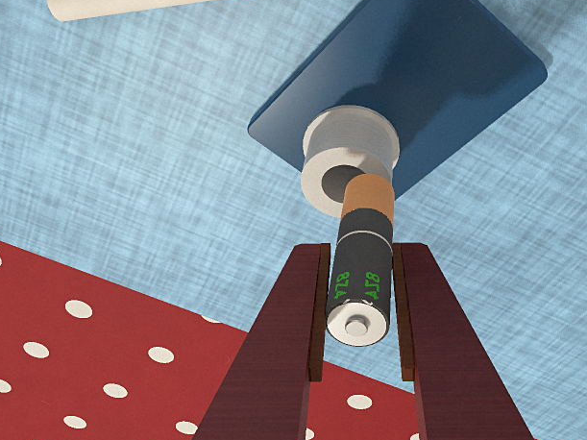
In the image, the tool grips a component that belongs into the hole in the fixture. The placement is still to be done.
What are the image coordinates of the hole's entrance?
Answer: (345, 184)
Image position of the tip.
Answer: (369, 193)
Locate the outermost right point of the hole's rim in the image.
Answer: (370, 187)
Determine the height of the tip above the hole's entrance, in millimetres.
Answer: 3.6
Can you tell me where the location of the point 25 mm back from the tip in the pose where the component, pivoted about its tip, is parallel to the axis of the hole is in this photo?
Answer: (364, 256)
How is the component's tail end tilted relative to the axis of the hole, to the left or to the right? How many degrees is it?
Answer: 1 degree left
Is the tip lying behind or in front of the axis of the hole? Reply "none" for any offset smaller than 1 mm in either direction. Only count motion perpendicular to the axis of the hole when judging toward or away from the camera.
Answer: none
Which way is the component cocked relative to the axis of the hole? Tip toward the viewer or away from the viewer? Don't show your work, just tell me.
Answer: Away
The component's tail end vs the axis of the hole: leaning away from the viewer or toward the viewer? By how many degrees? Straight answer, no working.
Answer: 5 degrees toward
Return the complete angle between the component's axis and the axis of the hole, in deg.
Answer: 5
